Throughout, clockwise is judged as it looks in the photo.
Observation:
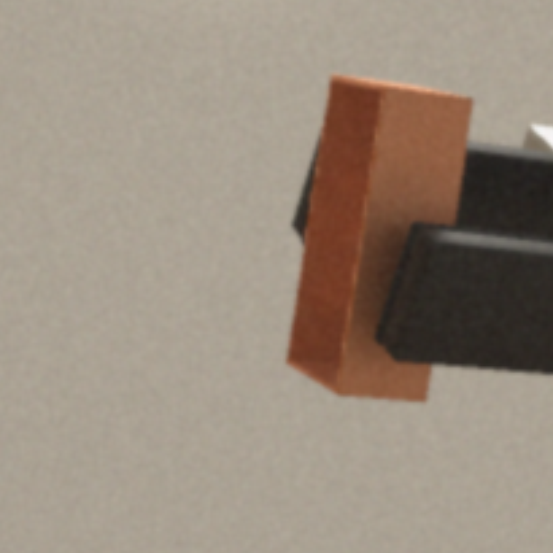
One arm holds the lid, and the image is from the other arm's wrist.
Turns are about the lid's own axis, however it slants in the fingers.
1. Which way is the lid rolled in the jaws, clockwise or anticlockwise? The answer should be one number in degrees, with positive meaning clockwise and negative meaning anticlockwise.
-18
